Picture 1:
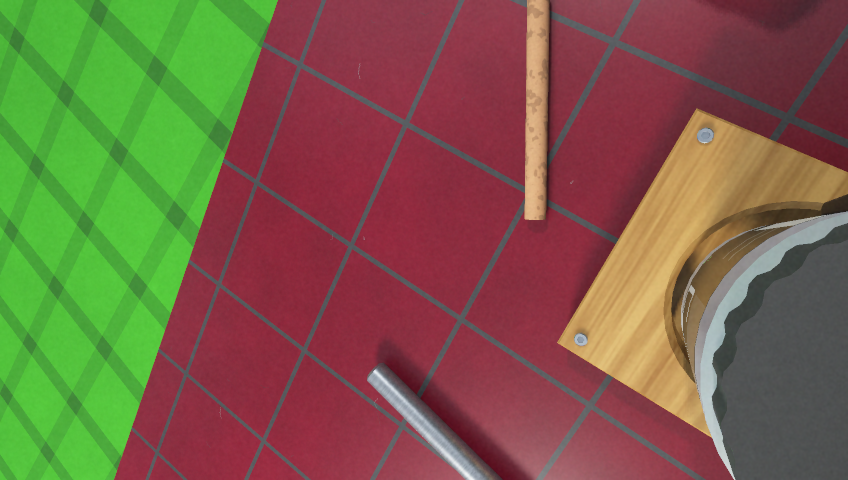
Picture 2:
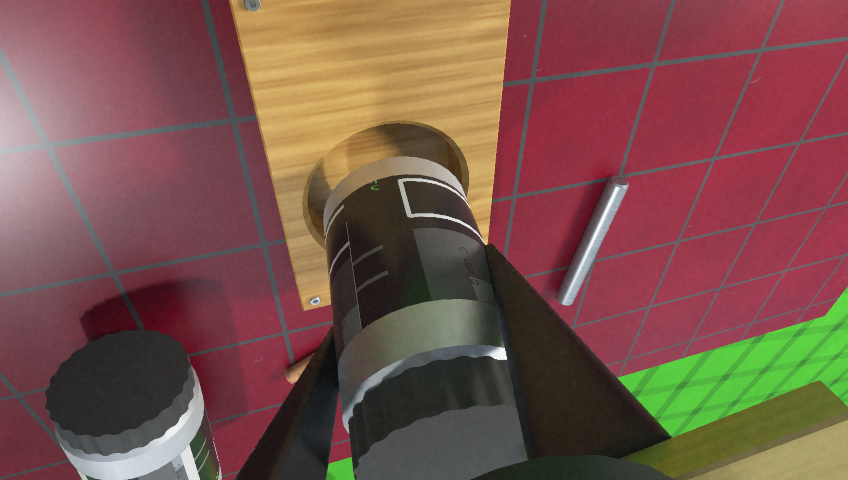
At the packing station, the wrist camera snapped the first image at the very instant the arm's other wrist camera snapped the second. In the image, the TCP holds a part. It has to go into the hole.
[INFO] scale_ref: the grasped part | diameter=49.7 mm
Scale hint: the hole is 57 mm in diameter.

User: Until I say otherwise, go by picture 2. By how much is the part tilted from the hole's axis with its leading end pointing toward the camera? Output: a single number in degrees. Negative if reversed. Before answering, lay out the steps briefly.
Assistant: Leading end at [395, 212]
50 mm back along its center line: [423, 327]
If it were straight, that would be at [443, 316]
The difference has a component of 1.8 px away from the camera
At about 2.17 px/mm, that's 1.8 / 2.17 = 0.8 mm
Its back end leans asin(0.8 / 50) = 1° that way, so its leading end points toward the camera
So: +1

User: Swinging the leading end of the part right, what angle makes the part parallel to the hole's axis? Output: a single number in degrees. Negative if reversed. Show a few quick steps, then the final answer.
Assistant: Leading end at [395, 212]
50 mm back along its center line: [423, 327]
If it were straight, that would be at [443, 316]
The difference has a component of 22.8 px left
At about 3.55 px/mm, that's 22.8 / 3.55 = 6.4 mm
Its back end leans asin(6.4 / 50) = 7° that way, so its leading end points right
So: -7

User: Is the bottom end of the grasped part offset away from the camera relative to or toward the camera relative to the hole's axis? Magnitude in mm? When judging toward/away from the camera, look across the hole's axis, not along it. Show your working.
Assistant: Picture 2: leading end at [395, 212], hole at [389, 198]
Picture 1: leading end at [789, 321], hole at [790, 316]
Let g be the gap along the axis, d the offset away from picture 2's camera, and s the offset to the right in picture 2
s ≈ -0.1 mm
In picture 2 it looks 5.1 mm out along the axis: 0.63 g + 0.78 d = 5.1
In picture 1 it looks 0.7 mm out along the axis: 0.29 g - 0.72 d + 0.63 s = 0.7
Solving: g = 6.3 mm, d = 1.5 mm
So: away, 1.5 mm

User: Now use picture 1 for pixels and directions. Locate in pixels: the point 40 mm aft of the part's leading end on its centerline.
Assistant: [837, 349]

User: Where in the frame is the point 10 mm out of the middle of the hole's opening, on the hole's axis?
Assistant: [799, 327]

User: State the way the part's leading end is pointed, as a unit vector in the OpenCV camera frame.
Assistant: [0.40, 0.01, 0.91]

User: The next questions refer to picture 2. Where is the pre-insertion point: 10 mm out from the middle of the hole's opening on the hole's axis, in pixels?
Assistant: [397, 215]

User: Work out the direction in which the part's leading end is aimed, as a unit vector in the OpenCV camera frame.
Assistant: [-0.20, -0.69, 0.70]

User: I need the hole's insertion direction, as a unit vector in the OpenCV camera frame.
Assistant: [-0.31, -0.63, 0.72]

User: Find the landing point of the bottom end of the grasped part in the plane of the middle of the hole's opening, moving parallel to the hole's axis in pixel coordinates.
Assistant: [390, 201]

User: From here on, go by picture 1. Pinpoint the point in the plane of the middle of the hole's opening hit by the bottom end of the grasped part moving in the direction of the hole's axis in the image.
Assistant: [784, 314]
